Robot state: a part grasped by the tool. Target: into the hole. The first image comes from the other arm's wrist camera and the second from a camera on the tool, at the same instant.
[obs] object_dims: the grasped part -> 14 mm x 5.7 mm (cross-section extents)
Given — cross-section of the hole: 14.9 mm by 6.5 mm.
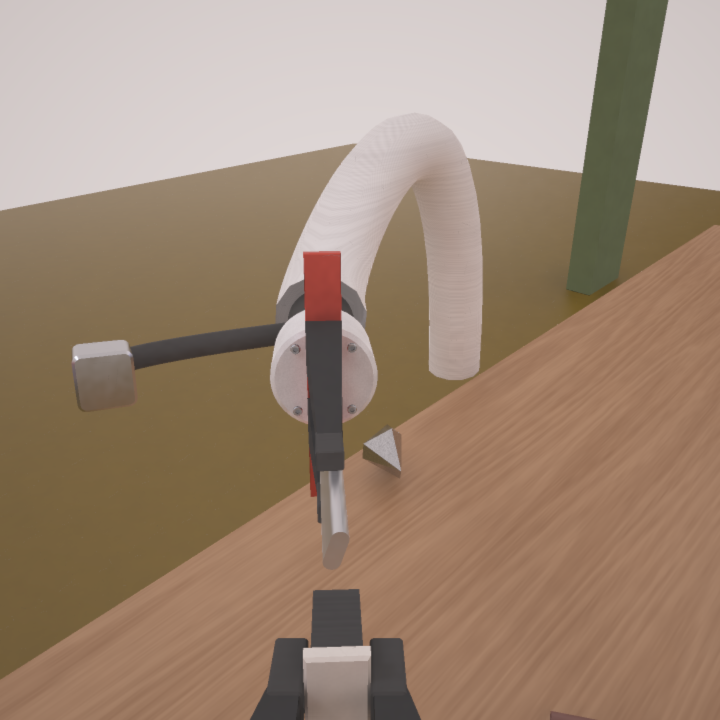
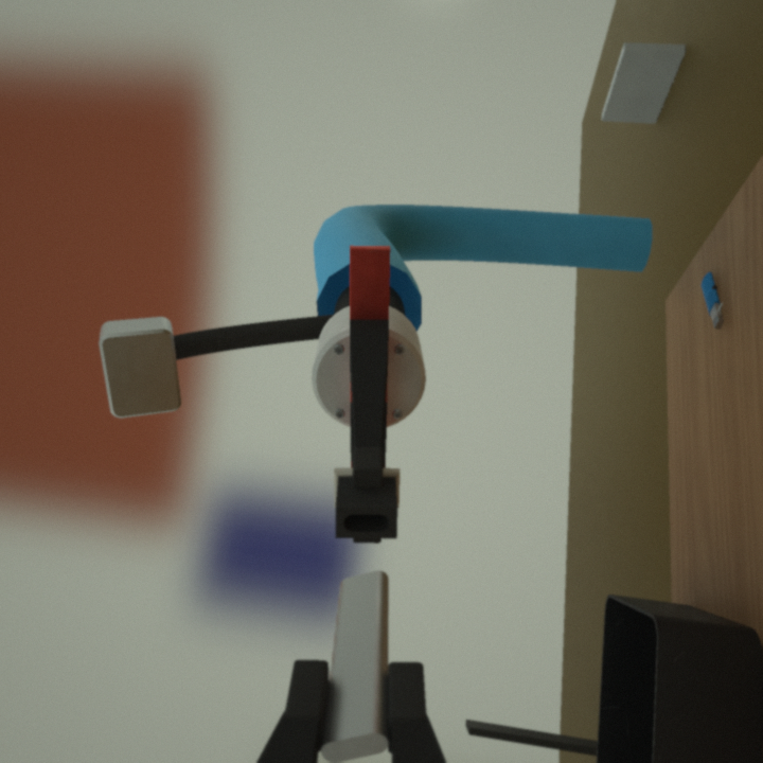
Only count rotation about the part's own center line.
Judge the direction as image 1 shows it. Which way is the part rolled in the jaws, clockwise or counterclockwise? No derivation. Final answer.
Clockwise

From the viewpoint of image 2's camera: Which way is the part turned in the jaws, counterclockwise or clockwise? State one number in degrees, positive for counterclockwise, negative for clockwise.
17.8

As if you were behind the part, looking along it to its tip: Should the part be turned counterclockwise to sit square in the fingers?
No

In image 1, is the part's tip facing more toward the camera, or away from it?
Toward
